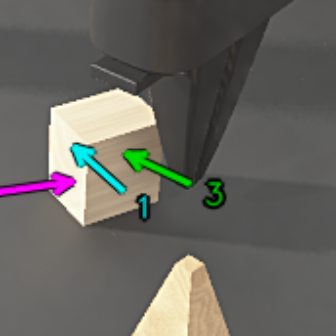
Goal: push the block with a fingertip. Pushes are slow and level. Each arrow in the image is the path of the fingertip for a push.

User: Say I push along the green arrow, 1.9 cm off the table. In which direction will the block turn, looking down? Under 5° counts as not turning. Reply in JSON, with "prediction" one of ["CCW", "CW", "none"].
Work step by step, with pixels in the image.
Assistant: The push goes from [188, 183] to [127, 154].
In the image, it goes mostly left.
The center of mass is at [105, 155]. Projected to the push's height, it's at [104, 161].
The push's line passes above the center of mass.
Pushing left, above the center of mass, turns it counterclockwise.
Answer: {"prediction": "CCW"}
